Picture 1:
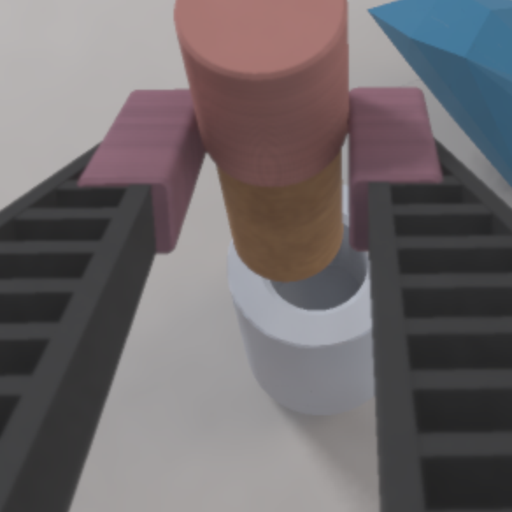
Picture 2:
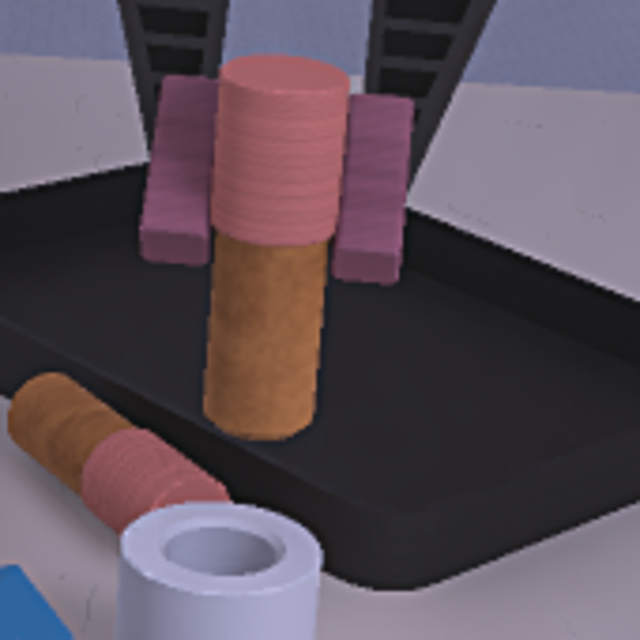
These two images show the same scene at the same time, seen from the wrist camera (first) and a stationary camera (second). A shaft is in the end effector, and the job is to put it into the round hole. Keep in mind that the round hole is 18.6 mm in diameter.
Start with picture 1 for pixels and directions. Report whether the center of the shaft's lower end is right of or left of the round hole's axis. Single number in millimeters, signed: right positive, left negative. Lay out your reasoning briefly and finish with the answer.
Lower end at [288, 236], round hole at [317, 259]
Gap along the axis ≈ 20.3 mm
Pushed straight in, it lands at [294, 286]
Its miss has a component of 25.1 px left
Scale that way ≈ 5.54 px/mm
Offset = 25.1 / 5.54 = 4.5 mm
So: -4.5

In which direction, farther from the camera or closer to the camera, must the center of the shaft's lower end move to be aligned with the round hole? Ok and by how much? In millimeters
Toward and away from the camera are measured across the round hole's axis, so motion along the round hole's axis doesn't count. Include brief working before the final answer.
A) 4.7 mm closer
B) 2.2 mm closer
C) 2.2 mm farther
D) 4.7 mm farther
Picture 1: lower end at [288, 236], round hole at [317, 259]
Picture 2: lower end at [257, 422], round hole at [221, 545]
Let g be the gap along the axis, d the offset away from picture 1's camera, and s the offset to the right in picture 1
s ≈ -4.5 mm
In picture 1 it looks 4.2 mm out along the axis: 0.42 g + 0.91 d + 0.03 s = 4.2
In picture 2 it looks 20.4 mm out along the axis: 0.89 g - 0.45 d - 0.02 s = 20.4
Solving: g = 20.5 mm, d = -4.7 mm
So: D
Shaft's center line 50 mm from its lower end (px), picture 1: [266, 52]
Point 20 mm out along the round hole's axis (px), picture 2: [230, 435]
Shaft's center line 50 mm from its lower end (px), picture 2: [280, 129]
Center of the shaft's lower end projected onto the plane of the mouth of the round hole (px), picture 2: [248, 534]

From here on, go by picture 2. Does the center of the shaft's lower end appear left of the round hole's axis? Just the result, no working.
No

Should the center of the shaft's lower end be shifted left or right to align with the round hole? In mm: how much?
Left, 4.2 mm
